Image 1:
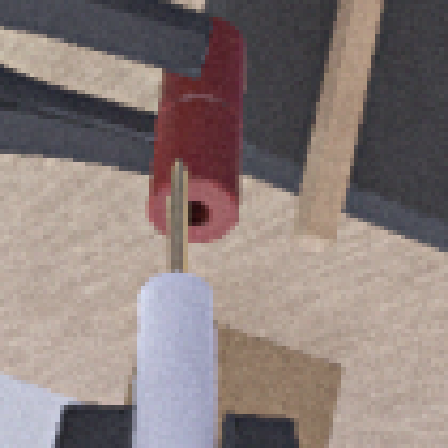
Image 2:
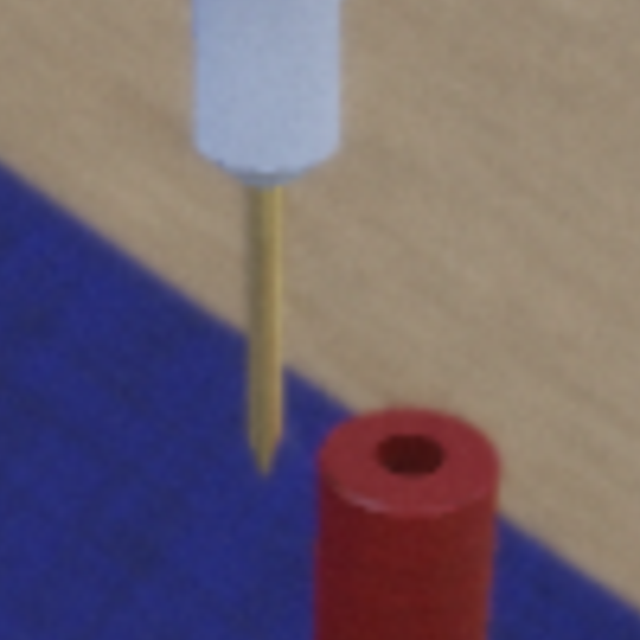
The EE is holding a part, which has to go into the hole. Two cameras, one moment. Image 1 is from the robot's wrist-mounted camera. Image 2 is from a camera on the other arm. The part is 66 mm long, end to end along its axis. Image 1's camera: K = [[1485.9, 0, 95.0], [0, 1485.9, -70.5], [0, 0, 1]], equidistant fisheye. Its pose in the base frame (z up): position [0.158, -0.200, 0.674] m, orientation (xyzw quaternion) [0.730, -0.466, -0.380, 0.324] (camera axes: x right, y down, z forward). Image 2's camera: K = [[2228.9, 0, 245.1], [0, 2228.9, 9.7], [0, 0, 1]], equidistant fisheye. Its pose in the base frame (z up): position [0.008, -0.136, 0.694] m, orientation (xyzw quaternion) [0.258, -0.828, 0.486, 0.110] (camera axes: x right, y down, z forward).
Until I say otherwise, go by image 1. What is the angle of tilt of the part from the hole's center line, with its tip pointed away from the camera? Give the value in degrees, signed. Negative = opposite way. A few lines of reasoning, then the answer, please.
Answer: If it were straight, the part would be seen about 42° from end-on
It's seen about 42° from end-on
Its back end leans 42 - 42 = 0°
Answer: 0

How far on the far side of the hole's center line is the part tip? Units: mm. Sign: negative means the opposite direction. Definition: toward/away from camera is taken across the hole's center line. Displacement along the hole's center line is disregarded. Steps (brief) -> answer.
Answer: Image 1: tip at [179, 158], hole at [193, 213]
Image 2: tip at [263, 476], hole at [410, 454]
Let g be the gap along the axis, d the offset away from image 1's camera, and s the offset to the right in image 1
s ≈ -2.2 mm
In image 1 it looks -6.4 mm out along the axis: 0.69 g + 0.72 d + 0.01 s = -6.4
In image 2 it looks -8.7 mm across the axis (right is positive): 0.99 d - 0.12 s = -8.7
Solving: g = 0.2 mm, d = -9.1 mm
Answer: -9.1

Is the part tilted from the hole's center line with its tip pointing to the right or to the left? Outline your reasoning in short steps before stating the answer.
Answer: Tip at [179, 158]
30 mm back along its center line: [175, 351]
If it were straight, that would be at [162, 351]
The difference has a component of 13.4 px to the right
At about 9.77 px/mm, that's 13.4 / 9.77 = 1.4 mm
Its back end leans asin(1.4 / 30) = 3° that way, so its tip points to the left
Answer: Left
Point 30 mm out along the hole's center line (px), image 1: [177, 405]
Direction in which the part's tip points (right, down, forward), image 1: [0.06, -0.54, 0.84]
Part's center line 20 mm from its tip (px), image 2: [265, 178]
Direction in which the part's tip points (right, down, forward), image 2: [0.00, 0.93, 0.38]
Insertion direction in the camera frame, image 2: [-0.01, 0.91, 0.42]
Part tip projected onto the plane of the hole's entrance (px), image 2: [263, 478]
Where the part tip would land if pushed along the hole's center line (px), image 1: [179, 157]

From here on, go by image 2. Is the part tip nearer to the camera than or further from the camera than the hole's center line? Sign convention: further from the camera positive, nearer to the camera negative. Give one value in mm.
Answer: -2.9

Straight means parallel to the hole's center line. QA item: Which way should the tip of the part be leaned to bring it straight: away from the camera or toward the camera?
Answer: The tip should be leaned 3° away from the camera.
